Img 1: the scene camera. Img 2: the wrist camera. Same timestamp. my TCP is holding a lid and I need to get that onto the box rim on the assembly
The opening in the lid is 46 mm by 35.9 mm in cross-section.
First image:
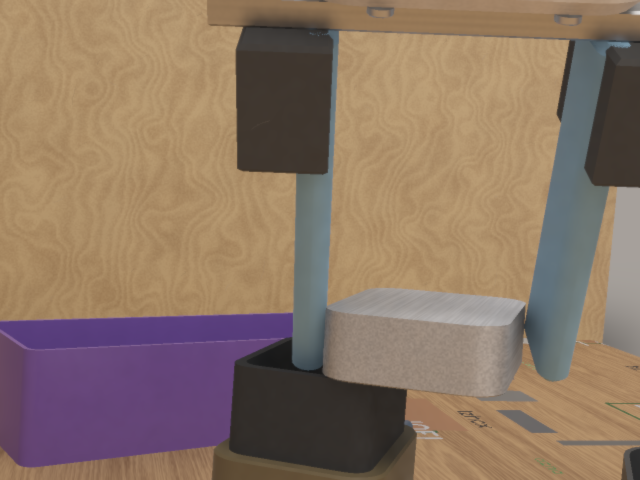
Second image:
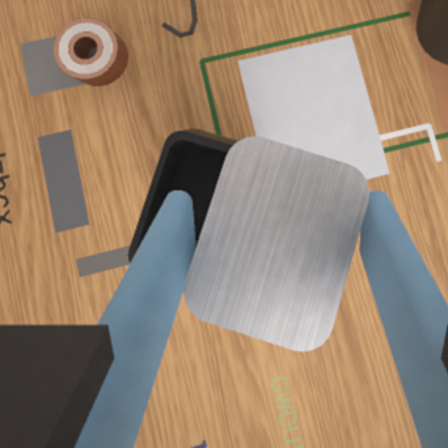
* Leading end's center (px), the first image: (427, 367)
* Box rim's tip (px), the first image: (327, 357)
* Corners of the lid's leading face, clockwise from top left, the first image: (312, 378), (371, 341), (524, 357), (501, 401)
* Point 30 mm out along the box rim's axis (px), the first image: (336, 233)
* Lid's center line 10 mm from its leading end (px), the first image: (430, 325)
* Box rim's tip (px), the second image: (200, 210)
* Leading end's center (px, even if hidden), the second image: (277, 232)
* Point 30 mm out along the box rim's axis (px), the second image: (178, 221)
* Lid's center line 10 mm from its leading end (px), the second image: (277, 237)
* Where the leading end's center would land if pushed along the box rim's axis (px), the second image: (277, 232)
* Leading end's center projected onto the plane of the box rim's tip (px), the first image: (427, 370)
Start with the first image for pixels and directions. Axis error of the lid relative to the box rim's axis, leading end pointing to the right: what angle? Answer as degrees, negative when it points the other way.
1.2
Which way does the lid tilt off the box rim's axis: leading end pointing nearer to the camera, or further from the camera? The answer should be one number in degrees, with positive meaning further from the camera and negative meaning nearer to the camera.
0.2
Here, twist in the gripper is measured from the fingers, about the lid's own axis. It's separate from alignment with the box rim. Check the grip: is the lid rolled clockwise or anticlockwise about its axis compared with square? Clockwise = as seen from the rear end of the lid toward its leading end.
Clockwise
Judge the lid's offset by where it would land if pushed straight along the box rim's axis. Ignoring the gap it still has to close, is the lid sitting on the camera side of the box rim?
Yes
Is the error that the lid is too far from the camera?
No
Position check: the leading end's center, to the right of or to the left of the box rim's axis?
Right
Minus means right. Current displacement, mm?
-24 mm
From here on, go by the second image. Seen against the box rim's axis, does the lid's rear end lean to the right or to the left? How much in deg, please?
Left, 1.2 degrees
